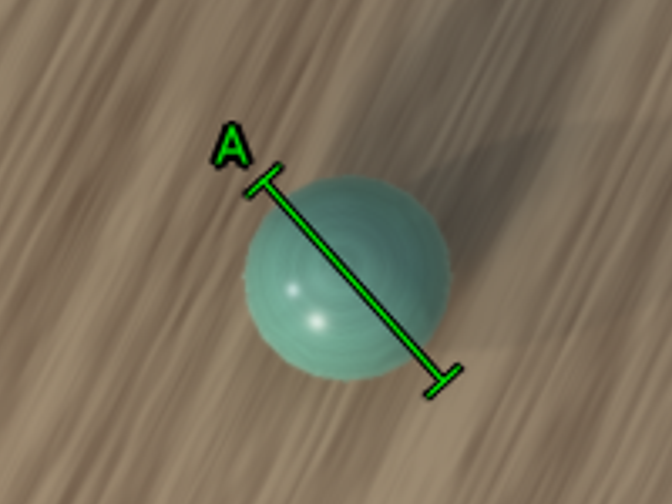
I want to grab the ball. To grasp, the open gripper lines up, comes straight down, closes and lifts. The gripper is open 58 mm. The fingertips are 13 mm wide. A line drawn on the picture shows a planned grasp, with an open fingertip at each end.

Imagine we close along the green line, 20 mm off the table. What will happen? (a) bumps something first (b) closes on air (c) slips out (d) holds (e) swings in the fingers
d
